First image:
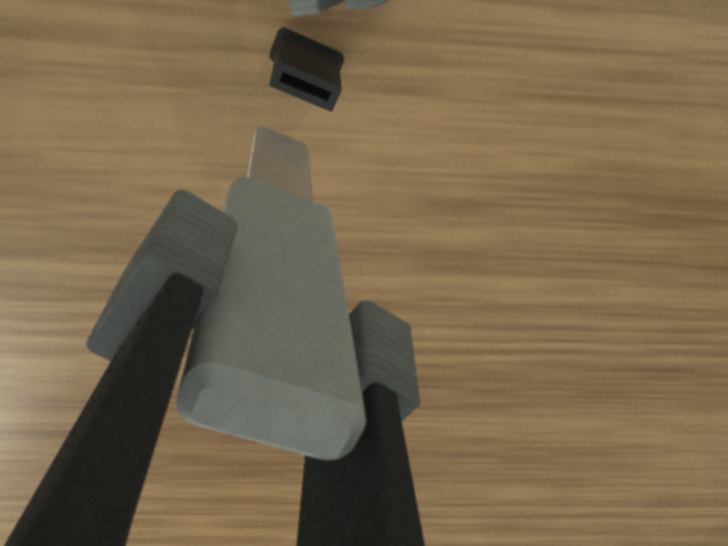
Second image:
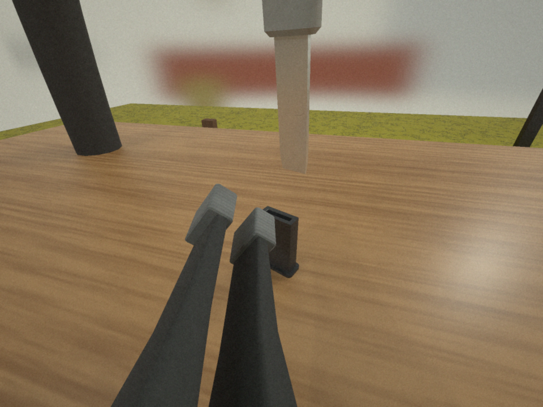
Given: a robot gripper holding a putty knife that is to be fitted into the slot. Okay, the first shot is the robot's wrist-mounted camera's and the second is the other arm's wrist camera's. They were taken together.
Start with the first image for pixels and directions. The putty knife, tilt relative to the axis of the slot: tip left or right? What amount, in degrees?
1.6° left
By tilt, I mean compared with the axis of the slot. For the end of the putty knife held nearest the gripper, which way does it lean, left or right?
right
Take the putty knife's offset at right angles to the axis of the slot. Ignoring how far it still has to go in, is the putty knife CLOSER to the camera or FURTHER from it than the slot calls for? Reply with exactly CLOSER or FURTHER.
FURTHER
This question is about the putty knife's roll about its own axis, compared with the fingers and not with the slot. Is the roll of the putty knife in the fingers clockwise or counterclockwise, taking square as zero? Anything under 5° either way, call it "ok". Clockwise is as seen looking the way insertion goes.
Counterclockwise
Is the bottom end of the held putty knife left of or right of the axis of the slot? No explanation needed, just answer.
Left
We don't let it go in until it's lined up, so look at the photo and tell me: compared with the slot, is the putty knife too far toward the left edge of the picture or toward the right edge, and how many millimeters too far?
Toward the left edge, 5.9 mm
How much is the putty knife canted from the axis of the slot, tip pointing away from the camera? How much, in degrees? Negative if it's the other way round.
5.8
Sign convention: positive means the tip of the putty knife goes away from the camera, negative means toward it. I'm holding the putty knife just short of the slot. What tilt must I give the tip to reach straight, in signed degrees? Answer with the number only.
-5.8
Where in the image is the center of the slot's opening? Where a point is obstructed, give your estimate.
(305, 87)
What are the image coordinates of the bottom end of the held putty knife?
(281, 136)
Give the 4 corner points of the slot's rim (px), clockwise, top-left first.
(283, 72), (331, 92), (327, 101), (279, 81)
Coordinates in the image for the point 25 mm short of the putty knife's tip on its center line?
(280, 162)
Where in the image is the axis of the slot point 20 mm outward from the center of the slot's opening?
(304, 107)
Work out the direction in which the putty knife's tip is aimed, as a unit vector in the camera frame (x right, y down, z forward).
[-0.10, -0.45, 0.89]
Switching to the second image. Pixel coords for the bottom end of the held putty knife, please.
(294, 170)
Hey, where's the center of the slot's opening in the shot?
(278, 214)
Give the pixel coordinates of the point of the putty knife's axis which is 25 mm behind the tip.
(293, 122)
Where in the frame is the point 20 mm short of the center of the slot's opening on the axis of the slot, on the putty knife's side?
(278, 182)
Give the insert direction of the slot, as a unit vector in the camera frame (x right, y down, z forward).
[0.01, 0.85, 0.52]
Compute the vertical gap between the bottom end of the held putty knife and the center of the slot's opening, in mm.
24.1
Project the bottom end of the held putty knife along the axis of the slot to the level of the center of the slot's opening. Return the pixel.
(292, 209)
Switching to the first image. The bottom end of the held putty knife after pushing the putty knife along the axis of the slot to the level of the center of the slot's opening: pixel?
(285, 108)
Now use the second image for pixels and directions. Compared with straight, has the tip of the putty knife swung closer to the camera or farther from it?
farther
